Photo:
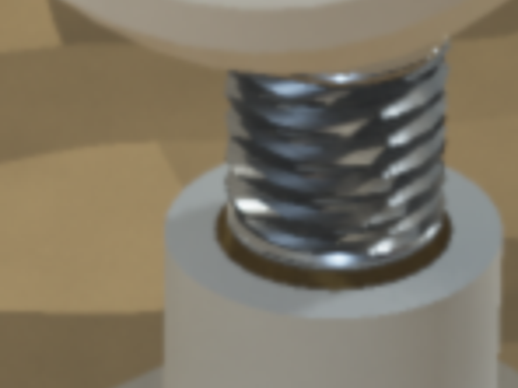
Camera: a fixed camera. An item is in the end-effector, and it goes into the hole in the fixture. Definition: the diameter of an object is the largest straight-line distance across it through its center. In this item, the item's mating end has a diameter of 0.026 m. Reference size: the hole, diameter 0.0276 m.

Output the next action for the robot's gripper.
It's lined up and straight, so slide it straight in.
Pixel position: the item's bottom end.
(334, 218)
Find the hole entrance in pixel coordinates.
(333, 228)
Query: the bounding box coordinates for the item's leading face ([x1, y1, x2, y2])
[233, 167, 435, 271]
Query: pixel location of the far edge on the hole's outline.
(335, 168)
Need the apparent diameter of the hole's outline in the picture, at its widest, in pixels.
238
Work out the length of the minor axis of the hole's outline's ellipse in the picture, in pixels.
122
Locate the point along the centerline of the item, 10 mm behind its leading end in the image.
(335, 143)
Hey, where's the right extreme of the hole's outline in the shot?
(452, 229)
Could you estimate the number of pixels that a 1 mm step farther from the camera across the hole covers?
4.4
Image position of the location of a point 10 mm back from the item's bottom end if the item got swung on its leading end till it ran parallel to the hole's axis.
(336, 143)
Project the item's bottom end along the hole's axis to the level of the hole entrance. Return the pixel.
(334, 227)
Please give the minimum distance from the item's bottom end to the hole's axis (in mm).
0.2
